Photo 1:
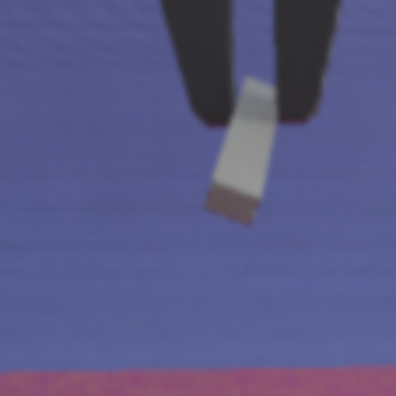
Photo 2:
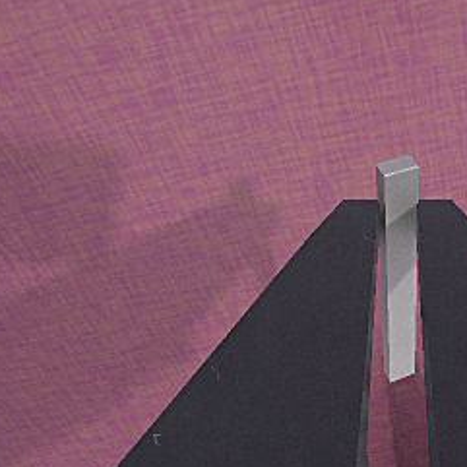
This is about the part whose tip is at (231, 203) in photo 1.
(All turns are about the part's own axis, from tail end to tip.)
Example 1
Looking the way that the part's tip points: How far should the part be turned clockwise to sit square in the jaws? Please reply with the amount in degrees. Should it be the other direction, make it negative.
+24

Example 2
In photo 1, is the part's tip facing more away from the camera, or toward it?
toward
